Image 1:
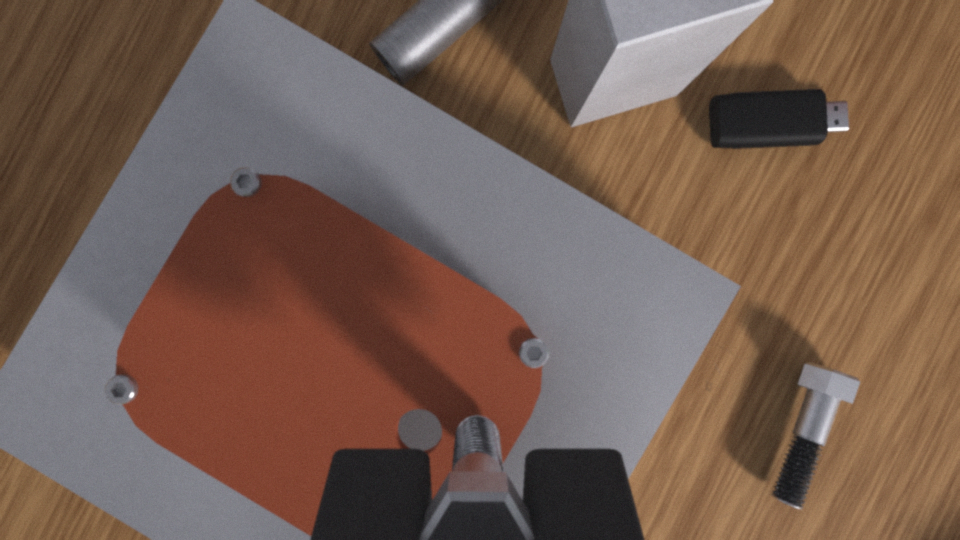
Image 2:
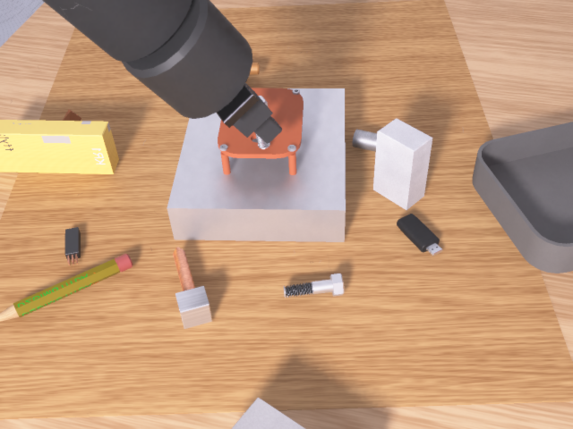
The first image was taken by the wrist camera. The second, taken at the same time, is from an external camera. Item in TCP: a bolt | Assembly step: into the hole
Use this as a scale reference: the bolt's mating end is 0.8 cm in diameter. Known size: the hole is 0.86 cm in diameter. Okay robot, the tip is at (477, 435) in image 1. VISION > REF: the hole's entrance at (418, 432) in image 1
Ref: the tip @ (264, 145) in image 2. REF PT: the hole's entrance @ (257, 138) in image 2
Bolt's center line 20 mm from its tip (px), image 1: (477, 485)
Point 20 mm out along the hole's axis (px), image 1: (404, 466)
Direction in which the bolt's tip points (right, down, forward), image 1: [0.00, -0.09, 1.00]
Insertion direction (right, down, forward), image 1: [0.00, 0.02, 1.00]
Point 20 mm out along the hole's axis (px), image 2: (255, 113)
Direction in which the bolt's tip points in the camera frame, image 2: [0.13, 0.66, 0.74]
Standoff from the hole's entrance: 1.9 mm
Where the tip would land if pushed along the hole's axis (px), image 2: (264, 147)
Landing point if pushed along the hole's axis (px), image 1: (477, 432)
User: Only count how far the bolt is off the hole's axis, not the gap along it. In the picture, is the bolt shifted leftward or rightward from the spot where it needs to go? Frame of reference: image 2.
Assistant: It's shifted rightward.
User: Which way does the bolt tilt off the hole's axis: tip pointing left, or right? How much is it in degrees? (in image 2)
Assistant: 5° right
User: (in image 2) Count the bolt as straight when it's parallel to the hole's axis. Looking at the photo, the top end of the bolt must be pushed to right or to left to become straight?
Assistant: right
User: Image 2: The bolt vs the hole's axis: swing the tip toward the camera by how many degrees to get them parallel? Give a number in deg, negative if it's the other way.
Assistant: +3
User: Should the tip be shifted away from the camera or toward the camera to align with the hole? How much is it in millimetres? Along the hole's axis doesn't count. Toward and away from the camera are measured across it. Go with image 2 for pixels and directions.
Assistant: 9.9 mm away
